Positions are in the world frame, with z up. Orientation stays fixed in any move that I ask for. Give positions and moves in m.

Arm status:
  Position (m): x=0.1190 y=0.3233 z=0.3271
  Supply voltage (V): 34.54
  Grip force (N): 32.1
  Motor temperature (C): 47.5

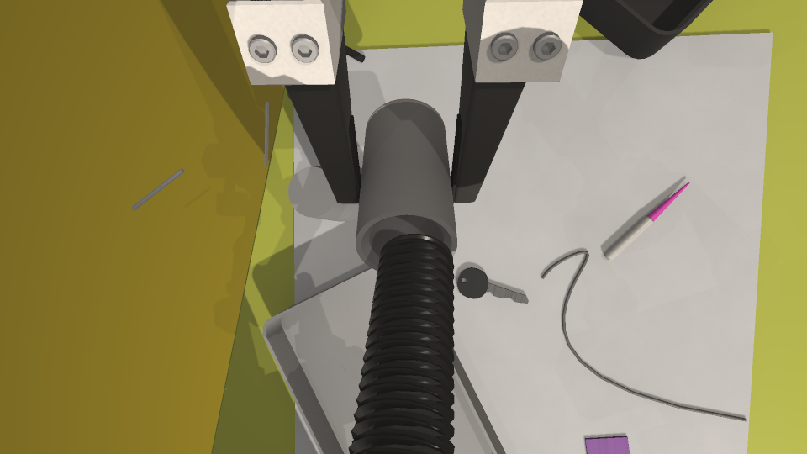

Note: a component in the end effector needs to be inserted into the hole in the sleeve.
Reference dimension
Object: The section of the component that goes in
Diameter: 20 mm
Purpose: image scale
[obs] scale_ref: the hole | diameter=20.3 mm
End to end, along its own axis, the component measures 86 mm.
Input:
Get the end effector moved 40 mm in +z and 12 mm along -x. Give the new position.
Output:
x=0.1070 y=0.3233 z=0.3671
